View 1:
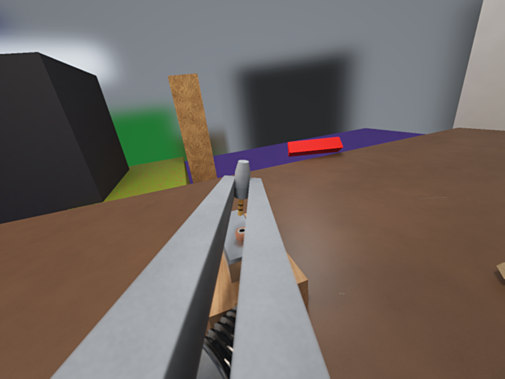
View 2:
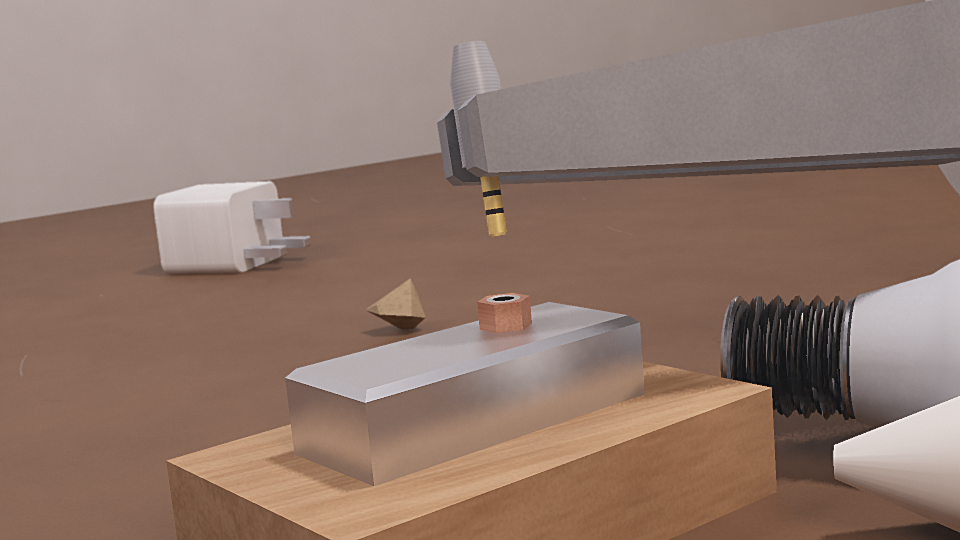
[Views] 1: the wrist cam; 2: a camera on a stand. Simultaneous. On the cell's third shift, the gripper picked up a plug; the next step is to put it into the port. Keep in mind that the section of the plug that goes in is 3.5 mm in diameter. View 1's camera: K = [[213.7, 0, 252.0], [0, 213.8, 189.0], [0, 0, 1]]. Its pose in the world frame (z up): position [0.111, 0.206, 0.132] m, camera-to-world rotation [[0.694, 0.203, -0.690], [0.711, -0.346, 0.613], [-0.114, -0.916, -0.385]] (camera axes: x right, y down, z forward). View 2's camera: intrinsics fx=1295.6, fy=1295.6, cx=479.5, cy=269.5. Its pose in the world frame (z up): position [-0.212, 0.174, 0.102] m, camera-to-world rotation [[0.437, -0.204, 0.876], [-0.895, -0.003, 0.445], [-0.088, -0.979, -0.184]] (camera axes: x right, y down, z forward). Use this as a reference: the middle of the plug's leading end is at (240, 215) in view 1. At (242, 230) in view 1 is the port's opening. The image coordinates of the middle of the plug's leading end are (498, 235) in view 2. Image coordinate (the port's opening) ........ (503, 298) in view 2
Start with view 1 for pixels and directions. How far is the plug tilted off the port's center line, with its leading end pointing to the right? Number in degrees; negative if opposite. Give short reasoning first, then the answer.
Leading end at (240, 215)
30 mm back along its center line: (242, 172)
If it were straight, that would be at (233, 172)
The difference has a component of 9.3 px to the right
At about 1.62 px/mm, that's 9.3 / 1.62 = 5.7 mm
Its upper end leans asin(5.7 / 30) = 11° that way, so its leading end points to the left
Final answer: -11
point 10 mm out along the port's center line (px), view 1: (240, 218)
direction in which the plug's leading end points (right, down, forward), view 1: [-0.08, 0.92, 0.39]
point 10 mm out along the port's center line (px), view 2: (499, 248)
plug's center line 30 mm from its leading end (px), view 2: (474, 81)
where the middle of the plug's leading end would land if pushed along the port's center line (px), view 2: (503, 298)
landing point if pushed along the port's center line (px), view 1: (242, 230)
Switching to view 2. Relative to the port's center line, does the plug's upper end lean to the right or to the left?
left
